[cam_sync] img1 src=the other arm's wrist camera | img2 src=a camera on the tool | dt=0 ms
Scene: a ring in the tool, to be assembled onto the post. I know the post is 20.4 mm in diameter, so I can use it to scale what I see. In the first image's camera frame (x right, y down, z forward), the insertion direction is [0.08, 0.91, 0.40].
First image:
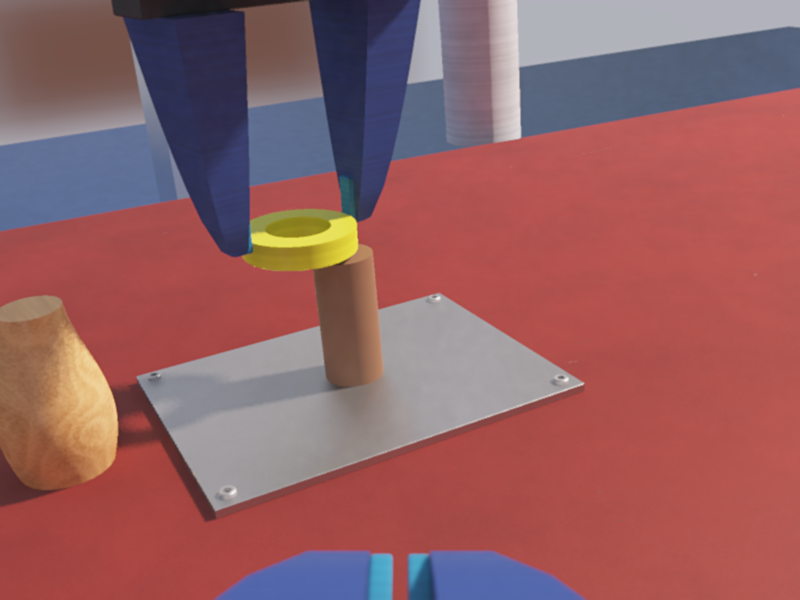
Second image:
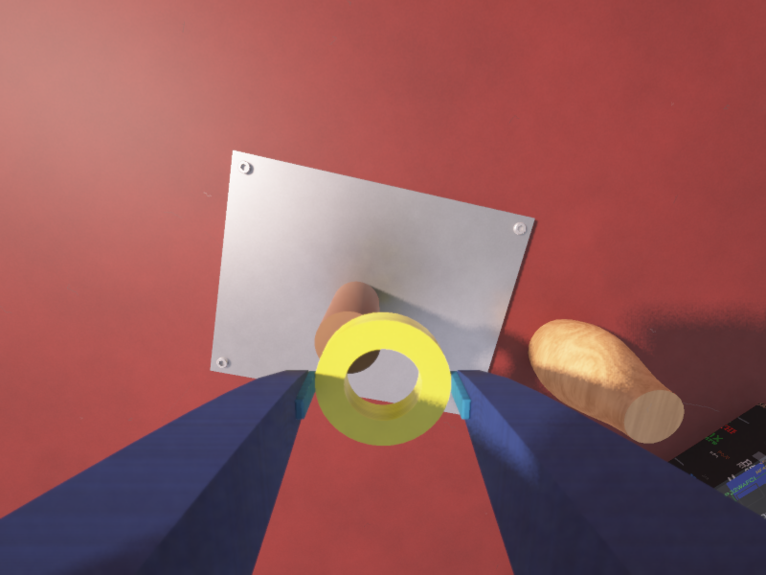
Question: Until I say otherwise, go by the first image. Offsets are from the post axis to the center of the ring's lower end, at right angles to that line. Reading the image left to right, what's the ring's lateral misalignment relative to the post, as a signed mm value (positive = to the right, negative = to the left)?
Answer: -13.6 mm
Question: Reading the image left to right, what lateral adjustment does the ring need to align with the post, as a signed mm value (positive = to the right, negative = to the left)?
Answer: +13.6 mm
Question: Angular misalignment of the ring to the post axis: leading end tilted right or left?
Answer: Left
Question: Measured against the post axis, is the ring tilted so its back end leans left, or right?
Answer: Right
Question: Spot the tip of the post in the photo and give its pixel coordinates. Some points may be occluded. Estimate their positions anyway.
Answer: (342, 254)
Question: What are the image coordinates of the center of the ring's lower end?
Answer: (300, 250)
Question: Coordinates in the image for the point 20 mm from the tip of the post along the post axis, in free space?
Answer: (335, 195)
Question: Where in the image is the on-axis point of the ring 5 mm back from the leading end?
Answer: (298, 236)
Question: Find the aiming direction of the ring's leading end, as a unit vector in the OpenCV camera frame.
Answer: [0.04, 0.91, 0.40]
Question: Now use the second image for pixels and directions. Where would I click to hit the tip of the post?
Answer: (347, 343)
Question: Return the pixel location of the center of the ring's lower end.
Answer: (382, 372)
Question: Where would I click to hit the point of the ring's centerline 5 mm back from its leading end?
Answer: (382, 380)
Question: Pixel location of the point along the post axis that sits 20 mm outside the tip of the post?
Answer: (341, 375)
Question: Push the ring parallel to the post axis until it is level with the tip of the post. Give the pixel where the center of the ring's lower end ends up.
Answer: (382, 368)
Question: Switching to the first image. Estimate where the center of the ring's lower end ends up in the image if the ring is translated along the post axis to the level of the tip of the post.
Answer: (301, 257)
